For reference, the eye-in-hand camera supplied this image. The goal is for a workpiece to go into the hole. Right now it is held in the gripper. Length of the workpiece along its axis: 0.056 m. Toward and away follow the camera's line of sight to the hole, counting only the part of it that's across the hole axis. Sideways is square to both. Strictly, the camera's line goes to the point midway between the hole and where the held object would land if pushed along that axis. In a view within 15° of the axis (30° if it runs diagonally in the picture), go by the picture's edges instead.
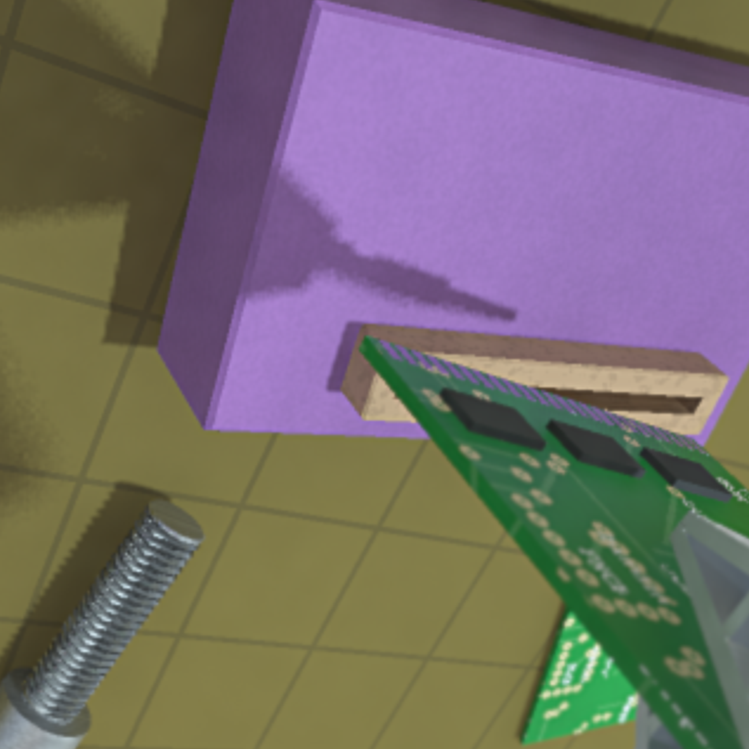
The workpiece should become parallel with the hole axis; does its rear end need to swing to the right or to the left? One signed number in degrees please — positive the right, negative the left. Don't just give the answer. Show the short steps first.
Leading end at (542, 397)
20 mm back along its center line: (645, 504)
If it were straight, that would be at (645, 504)
The difference has a component of 0.0 px to the left
At about 10.65 px/mm, that's 0.0 / 10.65 = 0.0 mm
Its rear end leans asin(0.0 / 20) = 0° that way
Final answer: 0
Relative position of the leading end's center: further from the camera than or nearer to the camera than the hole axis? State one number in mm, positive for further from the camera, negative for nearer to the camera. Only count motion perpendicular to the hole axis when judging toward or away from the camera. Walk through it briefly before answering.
Leading end at (542, 397), hole at (558, 398)
Gap along the axis ≈ 21.5 mm
Pushed straight in, it lands at (451, 303)
Its miss has a component of 141.9 px nearer to the camera
Scale that way ≈ 5.69 px/mm
Offset = 141.9 / 5.69 = 24.9 mm
Final answer: -24.9
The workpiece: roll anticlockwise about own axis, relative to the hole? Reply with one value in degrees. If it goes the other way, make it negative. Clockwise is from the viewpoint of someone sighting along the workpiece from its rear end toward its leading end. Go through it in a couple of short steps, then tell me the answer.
Across its leading end, its midline runs from (538, 403) to (546, 391)
Matched to the hole, that would run from (539, 403) to (544, 390)
So it's rolled about 11° clockwise
Final answer: -11
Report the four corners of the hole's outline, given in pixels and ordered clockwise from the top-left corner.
(400, 377), (703, 397), (693, 415), (393, 398)
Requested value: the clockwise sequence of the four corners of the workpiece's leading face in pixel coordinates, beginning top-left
(369, 335), (688, 436), (681, 447), (361, 349)
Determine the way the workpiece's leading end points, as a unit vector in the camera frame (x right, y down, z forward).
[-0.38, -0.64, 0.66]
